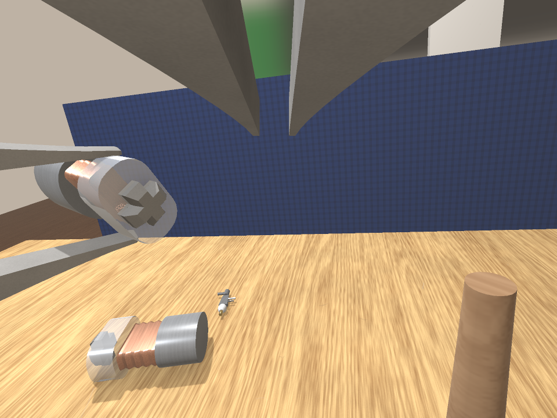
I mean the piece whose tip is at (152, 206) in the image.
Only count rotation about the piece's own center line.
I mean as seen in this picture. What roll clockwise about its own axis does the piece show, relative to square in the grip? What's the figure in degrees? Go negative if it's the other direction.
-30.4
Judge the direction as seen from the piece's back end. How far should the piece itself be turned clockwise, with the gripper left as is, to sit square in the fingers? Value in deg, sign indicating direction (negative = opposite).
-30.4
